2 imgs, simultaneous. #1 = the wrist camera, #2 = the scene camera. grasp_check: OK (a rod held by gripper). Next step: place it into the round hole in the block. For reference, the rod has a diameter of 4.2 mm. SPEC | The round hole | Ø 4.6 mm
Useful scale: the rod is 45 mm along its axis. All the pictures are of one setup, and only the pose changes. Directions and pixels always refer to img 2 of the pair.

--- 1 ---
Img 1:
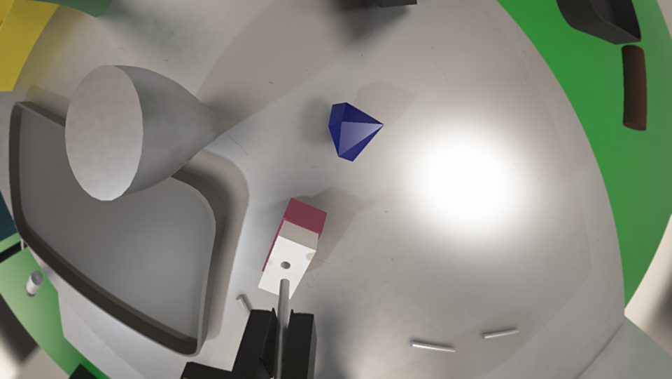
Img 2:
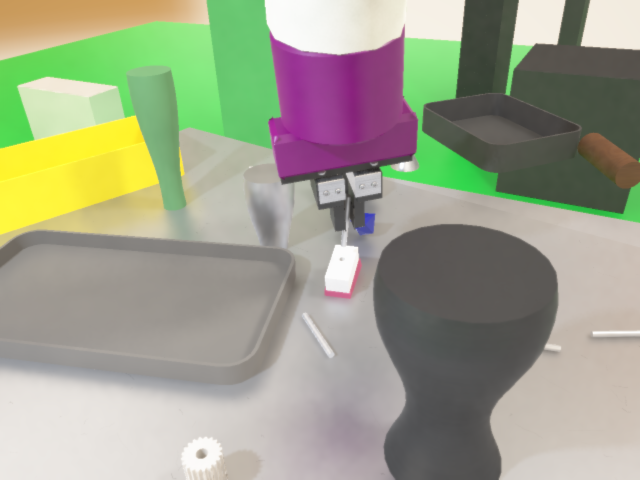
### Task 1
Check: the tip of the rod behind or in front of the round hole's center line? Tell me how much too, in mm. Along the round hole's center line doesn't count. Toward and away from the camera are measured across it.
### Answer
behind, 1.6 mm
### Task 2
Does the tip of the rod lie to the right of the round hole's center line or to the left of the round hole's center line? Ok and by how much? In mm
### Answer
right, 1.9 mm
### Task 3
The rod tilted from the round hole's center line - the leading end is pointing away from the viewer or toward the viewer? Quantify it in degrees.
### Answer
toward, 2°
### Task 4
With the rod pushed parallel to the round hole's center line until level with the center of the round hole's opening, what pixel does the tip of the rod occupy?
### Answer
(344, 257)

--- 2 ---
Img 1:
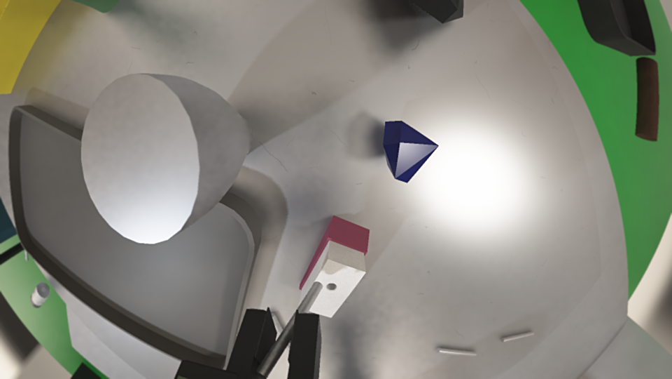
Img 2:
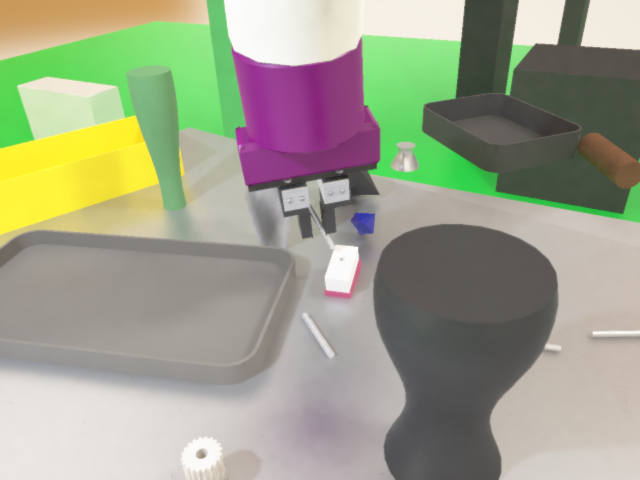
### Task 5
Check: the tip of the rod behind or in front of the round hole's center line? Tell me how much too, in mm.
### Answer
behind, 6.7 mm
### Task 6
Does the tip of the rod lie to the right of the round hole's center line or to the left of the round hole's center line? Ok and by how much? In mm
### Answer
left, 6.2 mm
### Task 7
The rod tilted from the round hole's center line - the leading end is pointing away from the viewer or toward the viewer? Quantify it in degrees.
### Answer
away, 2°
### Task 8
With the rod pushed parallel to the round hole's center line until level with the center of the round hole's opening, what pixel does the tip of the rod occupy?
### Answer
(333, 253)

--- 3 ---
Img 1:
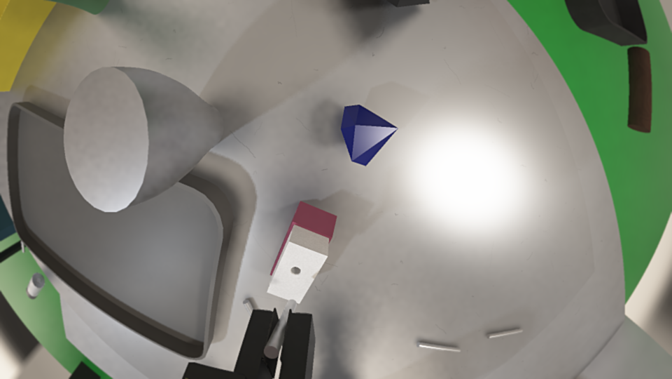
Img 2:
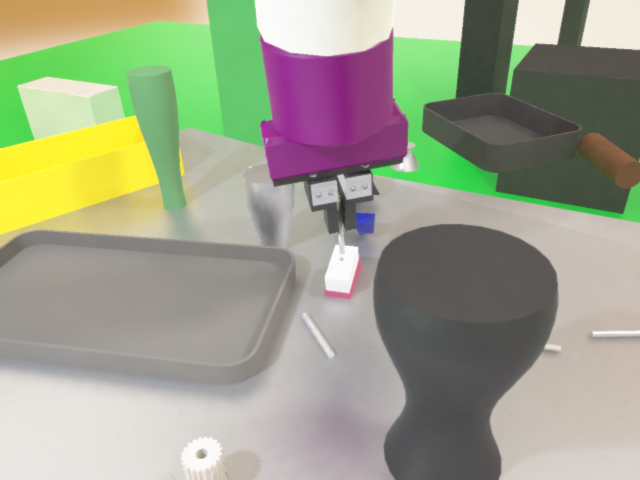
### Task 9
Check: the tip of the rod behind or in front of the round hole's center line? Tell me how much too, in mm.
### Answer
in front, 8.3 mm
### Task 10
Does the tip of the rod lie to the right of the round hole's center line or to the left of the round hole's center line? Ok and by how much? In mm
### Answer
right, 0.8 mm
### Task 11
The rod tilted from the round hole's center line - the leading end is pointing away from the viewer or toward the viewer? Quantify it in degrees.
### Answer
toward, 32°
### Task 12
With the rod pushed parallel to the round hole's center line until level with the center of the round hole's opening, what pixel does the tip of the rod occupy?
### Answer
(343, 266)

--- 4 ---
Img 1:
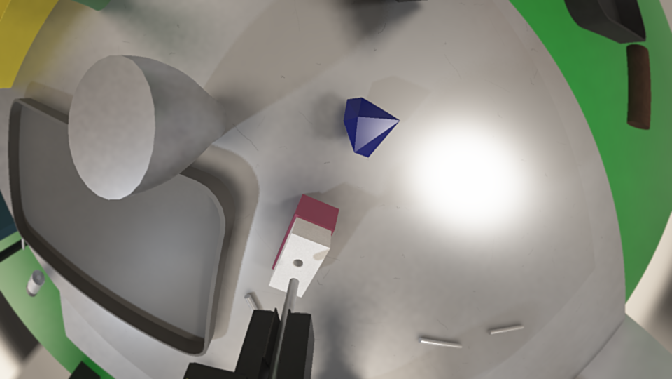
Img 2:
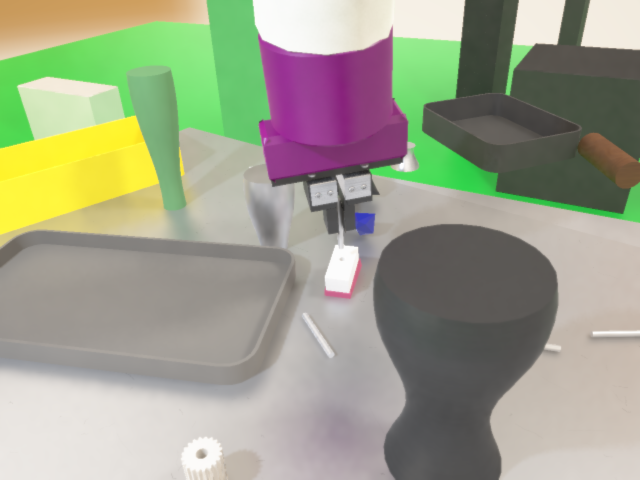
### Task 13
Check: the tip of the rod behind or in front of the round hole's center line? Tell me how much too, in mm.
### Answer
0.0 mm
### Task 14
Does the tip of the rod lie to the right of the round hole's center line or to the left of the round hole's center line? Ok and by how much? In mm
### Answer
0.0 mm
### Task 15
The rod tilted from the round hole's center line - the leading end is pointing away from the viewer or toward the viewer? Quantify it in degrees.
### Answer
0°
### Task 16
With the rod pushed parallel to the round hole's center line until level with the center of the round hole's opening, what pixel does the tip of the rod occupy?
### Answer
(342, 258)
